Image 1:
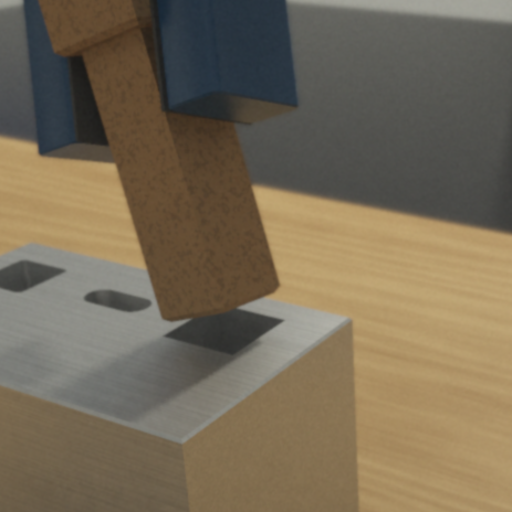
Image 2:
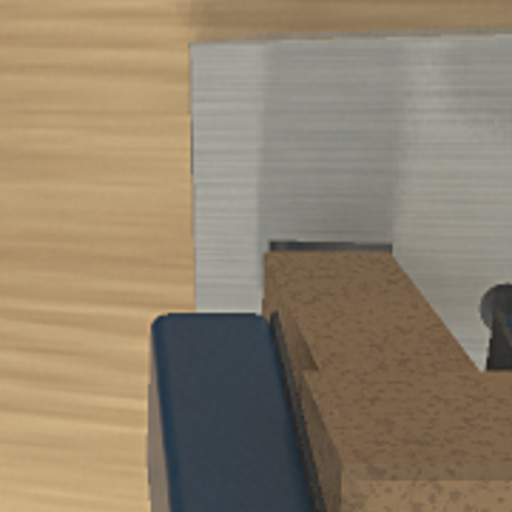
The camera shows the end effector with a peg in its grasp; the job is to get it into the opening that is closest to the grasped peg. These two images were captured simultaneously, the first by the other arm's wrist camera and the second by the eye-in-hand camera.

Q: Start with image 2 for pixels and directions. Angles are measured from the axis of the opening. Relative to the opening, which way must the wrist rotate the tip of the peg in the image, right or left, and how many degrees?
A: Right, 20.9 degrees
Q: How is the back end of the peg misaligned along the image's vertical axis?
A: Tilted down
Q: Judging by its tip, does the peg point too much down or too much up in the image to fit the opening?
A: up
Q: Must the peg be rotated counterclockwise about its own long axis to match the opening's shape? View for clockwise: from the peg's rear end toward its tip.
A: Yes
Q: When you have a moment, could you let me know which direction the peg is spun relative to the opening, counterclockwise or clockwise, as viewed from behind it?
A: Clockwise
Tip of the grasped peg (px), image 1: (223, 307)
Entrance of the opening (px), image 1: (224, 328)
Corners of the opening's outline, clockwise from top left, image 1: (162, 336), (217, 303), (285, 320), (232, 355)
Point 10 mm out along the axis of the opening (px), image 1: (220, 277)
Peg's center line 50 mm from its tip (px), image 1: (142, 31)
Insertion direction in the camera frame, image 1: [0.00, 0.91, 0.41]
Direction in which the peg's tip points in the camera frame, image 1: [0.26, 0.96, 0.13]
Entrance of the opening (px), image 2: (330, 302)
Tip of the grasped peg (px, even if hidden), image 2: (322, 308)
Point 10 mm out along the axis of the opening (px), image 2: (314, 318)
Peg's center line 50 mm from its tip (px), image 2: (415, 481)
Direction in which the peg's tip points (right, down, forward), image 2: [0.02, -0.25, 0.97]
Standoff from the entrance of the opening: 4 mm
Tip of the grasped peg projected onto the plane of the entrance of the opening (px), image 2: (329, 302)
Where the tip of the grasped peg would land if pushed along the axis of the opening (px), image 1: (225, 328)
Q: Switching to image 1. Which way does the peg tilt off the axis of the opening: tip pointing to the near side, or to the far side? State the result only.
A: Near side
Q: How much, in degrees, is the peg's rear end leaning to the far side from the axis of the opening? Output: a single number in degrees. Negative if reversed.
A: 19.2
